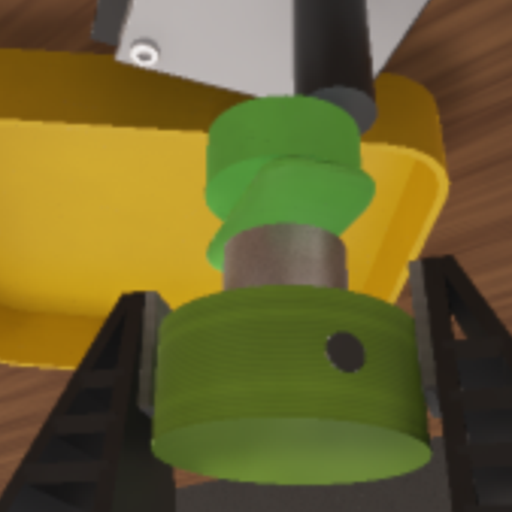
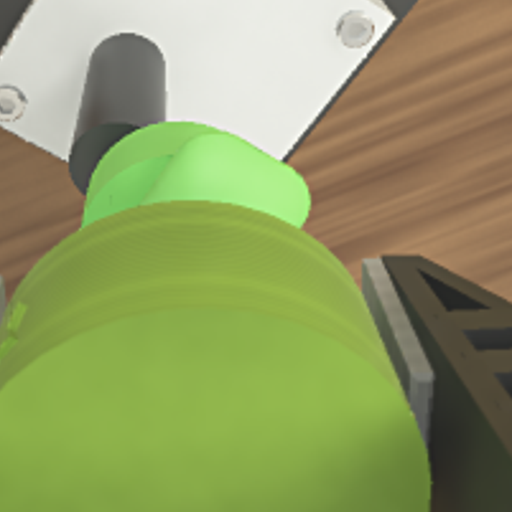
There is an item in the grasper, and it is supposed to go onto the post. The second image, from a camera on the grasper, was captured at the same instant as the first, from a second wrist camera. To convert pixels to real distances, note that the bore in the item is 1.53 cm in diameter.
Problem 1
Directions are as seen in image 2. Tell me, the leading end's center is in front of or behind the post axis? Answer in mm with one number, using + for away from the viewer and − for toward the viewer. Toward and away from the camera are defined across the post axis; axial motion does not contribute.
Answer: +2.3
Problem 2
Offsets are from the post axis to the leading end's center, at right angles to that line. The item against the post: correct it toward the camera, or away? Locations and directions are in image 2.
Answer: toward the camera
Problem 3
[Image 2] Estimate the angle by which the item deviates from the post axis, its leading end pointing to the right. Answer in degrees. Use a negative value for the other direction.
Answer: 0
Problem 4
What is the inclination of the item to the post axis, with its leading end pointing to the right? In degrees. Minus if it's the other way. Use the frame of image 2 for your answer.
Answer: 0
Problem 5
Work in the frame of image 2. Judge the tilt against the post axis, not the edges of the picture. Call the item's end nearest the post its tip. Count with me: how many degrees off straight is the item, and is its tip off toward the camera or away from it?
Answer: 6 degrees, away from the camera.
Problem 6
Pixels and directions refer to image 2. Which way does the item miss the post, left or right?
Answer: right
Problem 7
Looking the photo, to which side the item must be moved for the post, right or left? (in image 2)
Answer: Left
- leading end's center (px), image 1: (282, 140)
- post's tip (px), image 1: (335, 115)
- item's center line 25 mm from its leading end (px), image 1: (284, 275)
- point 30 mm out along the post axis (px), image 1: (343, 263)
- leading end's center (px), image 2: (178, 204)
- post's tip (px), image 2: (117, 165)
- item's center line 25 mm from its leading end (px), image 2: (184, 309)
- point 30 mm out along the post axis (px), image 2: (103, 302)
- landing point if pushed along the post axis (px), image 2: (177, 181)
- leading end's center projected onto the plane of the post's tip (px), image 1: (282, 113)
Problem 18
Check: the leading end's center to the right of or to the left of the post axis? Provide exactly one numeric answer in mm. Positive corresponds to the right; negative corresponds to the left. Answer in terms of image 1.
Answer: -9.0
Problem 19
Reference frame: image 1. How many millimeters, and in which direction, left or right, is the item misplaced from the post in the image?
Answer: 9.0 mm, left
